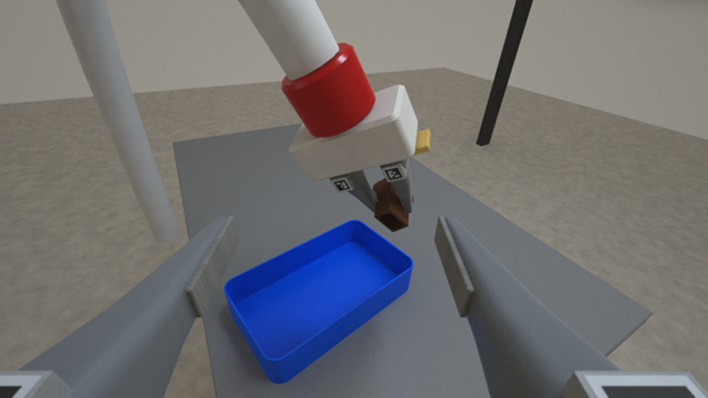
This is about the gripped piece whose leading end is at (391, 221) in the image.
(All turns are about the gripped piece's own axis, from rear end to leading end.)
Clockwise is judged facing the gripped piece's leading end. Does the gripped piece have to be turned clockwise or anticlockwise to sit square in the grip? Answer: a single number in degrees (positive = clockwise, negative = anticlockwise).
16.4
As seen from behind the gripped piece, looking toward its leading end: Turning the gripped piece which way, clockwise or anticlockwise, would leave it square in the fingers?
Anticlockwise
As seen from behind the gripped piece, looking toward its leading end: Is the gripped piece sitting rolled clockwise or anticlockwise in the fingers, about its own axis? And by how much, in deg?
Clockwise, 16.4°
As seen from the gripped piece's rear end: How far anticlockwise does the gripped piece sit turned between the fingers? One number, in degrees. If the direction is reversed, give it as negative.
-16.4
